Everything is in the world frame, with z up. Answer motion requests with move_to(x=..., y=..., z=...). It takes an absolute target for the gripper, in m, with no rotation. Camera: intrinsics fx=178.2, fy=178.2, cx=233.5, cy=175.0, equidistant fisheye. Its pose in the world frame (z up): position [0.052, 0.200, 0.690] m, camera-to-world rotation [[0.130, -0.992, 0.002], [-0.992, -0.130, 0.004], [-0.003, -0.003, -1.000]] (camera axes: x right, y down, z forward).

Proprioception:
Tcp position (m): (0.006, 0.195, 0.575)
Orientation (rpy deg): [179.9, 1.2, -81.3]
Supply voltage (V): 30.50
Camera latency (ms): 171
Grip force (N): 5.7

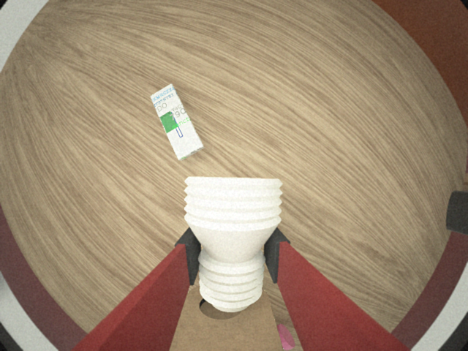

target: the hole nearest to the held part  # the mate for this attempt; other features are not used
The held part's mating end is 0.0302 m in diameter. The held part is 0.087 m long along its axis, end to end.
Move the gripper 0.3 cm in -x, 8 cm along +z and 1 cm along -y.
move_to(x=0.003, y=0.185, z=0.655)

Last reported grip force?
5.7 N
